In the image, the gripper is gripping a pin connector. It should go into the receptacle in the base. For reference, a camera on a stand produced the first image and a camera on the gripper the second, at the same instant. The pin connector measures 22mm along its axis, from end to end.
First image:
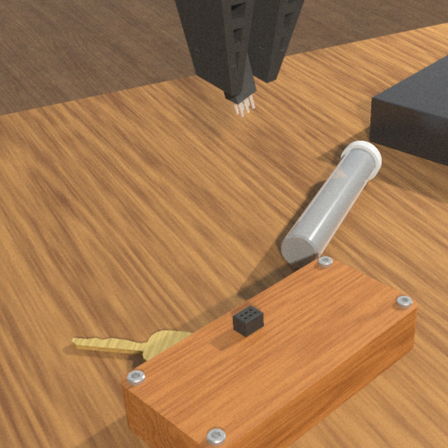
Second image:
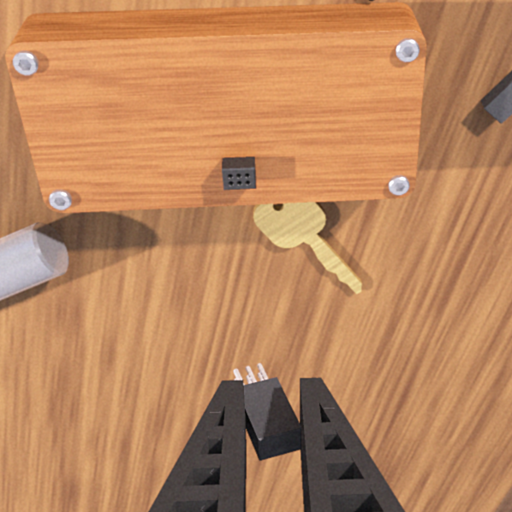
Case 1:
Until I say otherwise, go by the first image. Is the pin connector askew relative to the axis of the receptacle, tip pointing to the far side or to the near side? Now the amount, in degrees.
far side, 13°
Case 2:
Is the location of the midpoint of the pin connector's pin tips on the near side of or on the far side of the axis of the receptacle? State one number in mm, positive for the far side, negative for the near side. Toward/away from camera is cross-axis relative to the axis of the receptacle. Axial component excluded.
-7.2
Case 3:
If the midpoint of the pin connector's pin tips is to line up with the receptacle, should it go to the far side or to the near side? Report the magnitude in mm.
far side, 7.2 mm
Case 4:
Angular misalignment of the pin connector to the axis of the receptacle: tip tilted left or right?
right
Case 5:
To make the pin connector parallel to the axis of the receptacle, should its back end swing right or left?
right
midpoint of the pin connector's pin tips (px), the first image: (245, 110)
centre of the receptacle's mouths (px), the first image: (248, 313)
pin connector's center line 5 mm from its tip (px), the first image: (242, 98)
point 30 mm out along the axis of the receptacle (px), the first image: (245, 250)
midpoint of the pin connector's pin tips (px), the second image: (247, 372)
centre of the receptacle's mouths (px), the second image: (239, 179)
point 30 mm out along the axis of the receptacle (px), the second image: (238, 236)
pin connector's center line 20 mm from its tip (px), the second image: (277, 438)
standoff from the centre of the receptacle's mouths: 89.9 mm
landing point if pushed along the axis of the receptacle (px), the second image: (248, 159)
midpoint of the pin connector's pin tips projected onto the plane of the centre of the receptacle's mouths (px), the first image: (254, 324)
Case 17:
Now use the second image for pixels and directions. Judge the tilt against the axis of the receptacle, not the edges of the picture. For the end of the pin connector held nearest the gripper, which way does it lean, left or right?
right
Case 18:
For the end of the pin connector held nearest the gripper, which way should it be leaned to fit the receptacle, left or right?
left
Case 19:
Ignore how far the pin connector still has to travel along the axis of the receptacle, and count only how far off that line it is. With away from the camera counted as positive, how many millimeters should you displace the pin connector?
7.1 mm
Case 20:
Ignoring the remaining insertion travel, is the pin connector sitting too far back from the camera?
No.
